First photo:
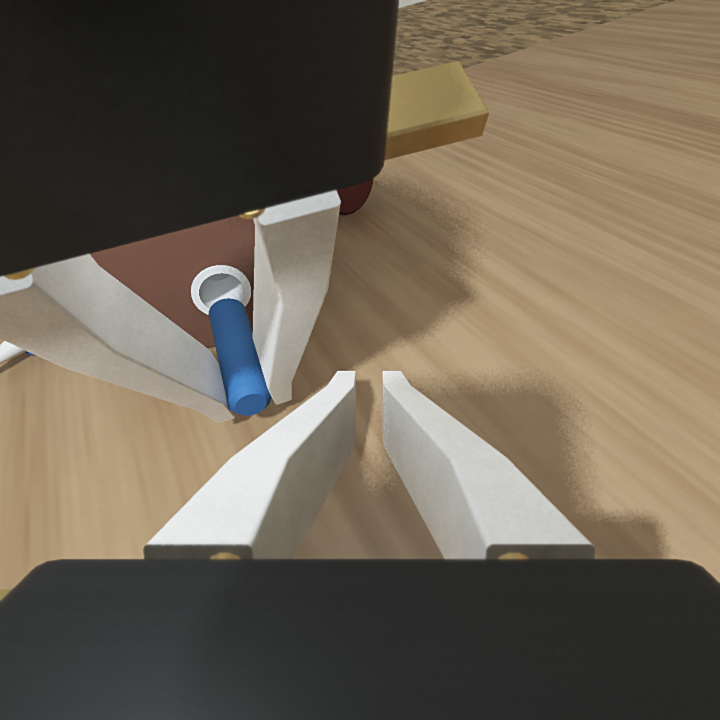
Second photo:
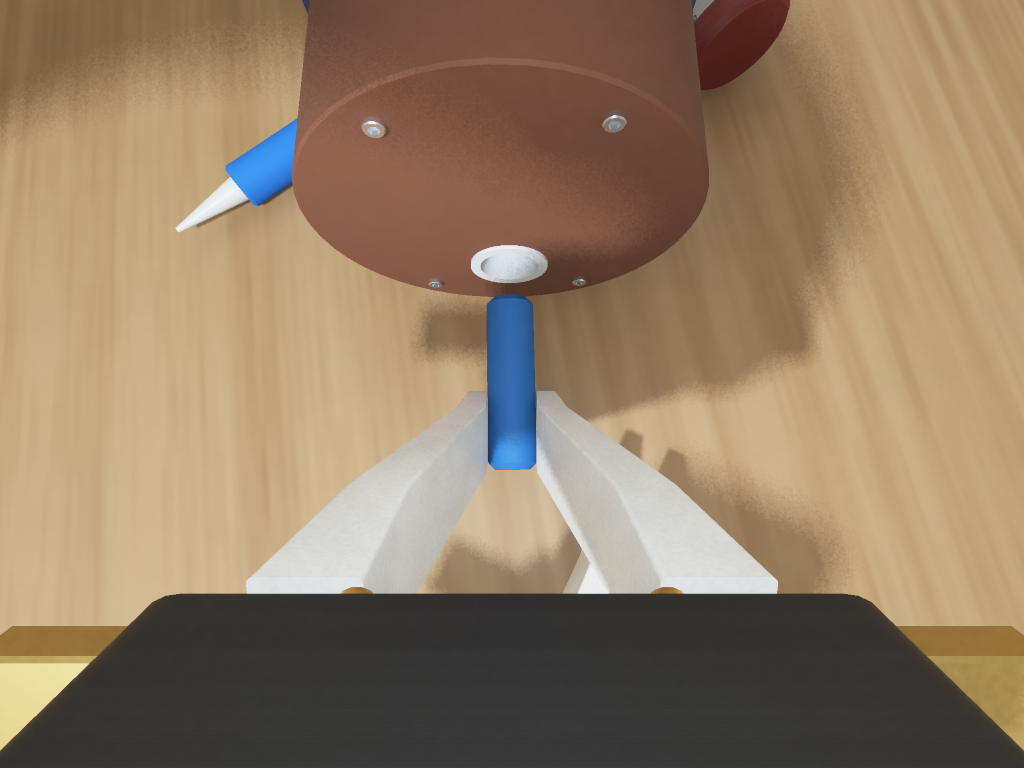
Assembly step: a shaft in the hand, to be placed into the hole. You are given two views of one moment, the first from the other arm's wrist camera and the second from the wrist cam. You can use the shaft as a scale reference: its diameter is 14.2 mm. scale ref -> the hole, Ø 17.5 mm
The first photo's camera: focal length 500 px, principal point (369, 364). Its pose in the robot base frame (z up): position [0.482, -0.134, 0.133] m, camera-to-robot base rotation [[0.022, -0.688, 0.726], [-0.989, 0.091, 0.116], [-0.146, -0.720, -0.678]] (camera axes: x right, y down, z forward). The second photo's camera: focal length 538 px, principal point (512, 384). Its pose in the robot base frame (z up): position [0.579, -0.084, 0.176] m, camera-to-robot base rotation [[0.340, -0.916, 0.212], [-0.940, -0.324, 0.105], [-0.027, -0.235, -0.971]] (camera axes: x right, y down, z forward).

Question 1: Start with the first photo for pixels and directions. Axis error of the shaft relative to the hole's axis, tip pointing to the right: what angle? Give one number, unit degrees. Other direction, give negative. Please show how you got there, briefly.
Tip at (226, 310)
50 mm back along its center line: (250, 402)
If it were straight, that would be at (244, 394)
The difference has a component of 4.2 px to the right
At about 3.2 px/mm, that's 4.2 / 3.2 = 1.3 mm
Its back end leans asin(1.3 / 50) = 1° that way, so its tip points to the left
Answer: -1
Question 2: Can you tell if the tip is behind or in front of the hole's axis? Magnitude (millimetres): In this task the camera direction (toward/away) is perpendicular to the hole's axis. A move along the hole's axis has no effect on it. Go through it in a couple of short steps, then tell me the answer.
The first photo: tip at (226, 310), hole at (221, 292)
The second photo: tip at (509, 299), hole at (509, 267)
Let g be the gap along the axis, d the offset away from the first photo's camera, and s the offset to the right in the first photo
s ≈ 0.4 mm
In the first photo it looks 6.9 mm out along the axis: 0.51 g + 0.86 d = 6.9
In the second photo it looks 9.5 mm out along the axis: 0.9 g + 0.43 d + 0.06 s = 9.5
Solving: g = 9.3 mm, d = 2.5 mm
Answer: 2.5 mm behind
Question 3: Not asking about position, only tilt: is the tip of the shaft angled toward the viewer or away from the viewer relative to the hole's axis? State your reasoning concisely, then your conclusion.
Tip at (226, 310)
50 mm back along its center line: (250, 402)
If it were straight, that would be at (244, 394)
The difference has a component of 9.8 px away from the viewer
At about 2.28 px/mm, that's 9.8 / 2.28 = 4.3 mm
Its back end leans asin(4.3 / 50) = 5° that way, so its tip points toward the viewer
Answer: Toward
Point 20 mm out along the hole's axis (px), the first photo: (227, 320)
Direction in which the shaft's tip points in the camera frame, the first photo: [-0.34, -0.67, 0.66]
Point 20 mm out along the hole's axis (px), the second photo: (509, 329)
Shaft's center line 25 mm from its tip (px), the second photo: (511, 380)
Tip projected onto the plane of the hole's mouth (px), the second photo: (509, 270)
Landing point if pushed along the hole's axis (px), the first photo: (223, 297)
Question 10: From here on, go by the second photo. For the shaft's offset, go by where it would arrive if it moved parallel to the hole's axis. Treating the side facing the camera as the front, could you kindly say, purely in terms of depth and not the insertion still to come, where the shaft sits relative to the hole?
Behind it
